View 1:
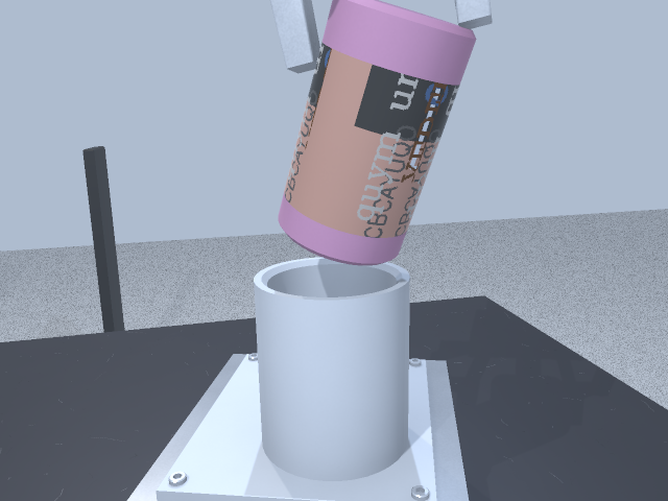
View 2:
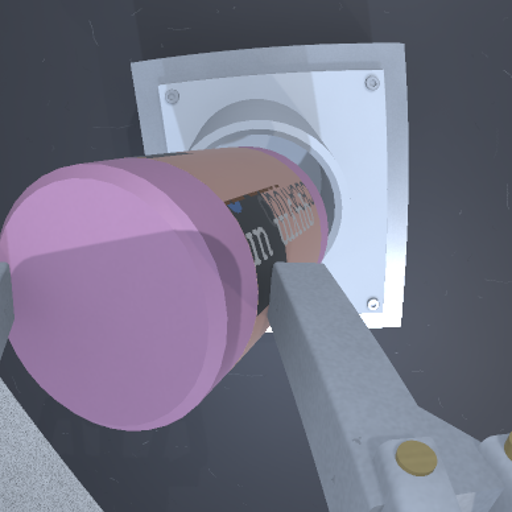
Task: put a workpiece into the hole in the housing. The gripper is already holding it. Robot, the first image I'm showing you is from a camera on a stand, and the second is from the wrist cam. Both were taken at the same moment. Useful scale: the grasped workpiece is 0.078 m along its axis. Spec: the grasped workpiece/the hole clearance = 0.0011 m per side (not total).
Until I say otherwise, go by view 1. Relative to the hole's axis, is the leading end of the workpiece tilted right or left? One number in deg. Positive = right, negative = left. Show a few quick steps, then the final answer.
Leading end at (338, 236)
50 mm back along its center line: (379, 100)
If it were straight, that would be at (335, 92)
The difference has a component of 42.6 px right
At about 3.01 px/mm, that's 42.6 / 3.01 = 14.2 mm
Its back end leans asin(14.2 / 50) = 16° that way, so its leading end points left
Answer: -16

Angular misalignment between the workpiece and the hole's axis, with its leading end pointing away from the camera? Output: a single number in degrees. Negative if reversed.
13

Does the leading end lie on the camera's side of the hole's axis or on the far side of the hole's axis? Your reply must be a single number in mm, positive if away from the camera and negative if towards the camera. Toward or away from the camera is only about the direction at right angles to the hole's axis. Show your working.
View 1: leading end at (338, 236), hole at (331, 275)
View 2: leading end at (251, 226), hole at (260, 211)
Let g be the gap along the axis, d the offset away from view 1's camera, and s the offset to the right in view 1
s ≈ 2.6 mm
In view 1 it looks 14.1 mm out along the axis: 0.96 g + 0.28 d = 14.1
In view 2 it looks 4.1 mm out along the axis: 0.3 g + 0.94 d + 0.15 s = 4.1
Solving: g = 14.9 mm, d = -0.8 mm
Answer: -0.8
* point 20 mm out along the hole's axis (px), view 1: (330, 221)
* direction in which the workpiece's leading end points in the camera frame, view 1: [-0.27, 0.87, 0.41]
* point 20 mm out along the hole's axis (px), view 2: (260, 233)
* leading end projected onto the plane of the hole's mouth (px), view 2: (251, 210)
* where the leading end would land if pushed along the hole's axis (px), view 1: (338, 275)

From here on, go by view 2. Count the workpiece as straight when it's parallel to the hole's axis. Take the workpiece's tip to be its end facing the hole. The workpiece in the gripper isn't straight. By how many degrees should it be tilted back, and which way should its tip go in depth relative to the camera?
9°, tip toward the camera
